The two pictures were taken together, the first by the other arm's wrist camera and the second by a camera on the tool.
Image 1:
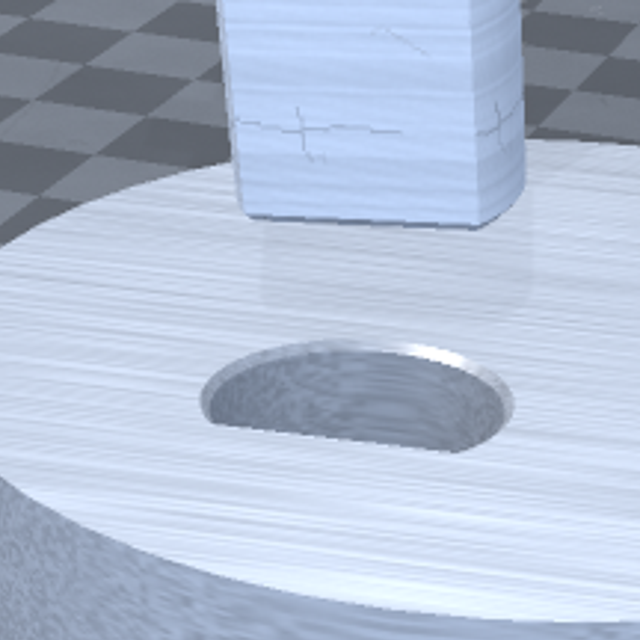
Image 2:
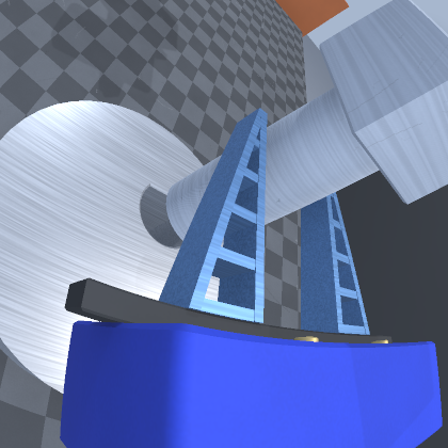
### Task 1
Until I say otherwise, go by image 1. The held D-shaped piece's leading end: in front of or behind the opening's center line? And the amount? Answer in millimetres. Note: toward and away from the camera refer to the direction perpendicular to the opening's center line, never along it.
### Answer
8 mm behind
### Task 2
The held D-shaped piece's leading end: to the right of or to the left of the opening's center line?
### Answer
right
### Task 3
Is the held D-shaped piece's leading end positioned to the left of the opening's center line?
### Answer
no
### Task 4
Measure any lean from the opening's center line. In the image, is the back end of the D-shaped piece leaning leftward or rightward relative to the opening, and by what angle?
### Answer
Leftward, 4°
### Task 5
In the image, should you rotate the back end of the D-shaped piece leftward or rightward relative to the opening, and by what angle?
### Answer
Rightward, 4°
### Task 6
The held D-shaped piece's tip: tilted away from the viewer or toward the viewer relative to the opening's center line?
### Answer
away
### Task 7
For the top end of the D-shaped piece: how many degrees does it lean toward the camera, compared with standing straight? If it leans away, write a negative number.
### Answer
+3°
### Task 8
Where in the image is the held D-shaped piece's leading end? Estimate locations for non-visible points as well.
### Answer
(381, 195)
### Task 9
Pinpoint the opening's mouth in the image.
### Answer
(357, 400)
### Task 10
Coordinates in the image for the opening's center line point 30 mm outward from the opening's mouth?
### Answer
(359, 127)
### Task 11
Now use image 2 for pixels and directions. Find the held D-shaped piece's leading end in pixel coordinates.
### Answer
(192, 215)
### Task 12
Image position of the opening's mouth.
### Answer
(170, 213)
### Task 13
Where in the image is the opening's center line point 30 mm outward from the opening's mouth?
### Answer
(210, 192)
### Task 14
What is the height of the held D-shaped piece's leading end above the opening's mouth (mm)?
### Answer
20
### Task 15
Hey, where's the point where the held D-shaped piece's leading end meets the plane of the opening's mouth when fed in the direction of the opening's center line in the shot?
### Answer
(166, 228)
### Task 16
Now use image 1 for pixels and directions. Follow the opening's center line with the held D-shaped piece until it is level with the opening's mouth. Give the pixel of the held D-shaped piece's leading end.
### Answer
(380, 372)
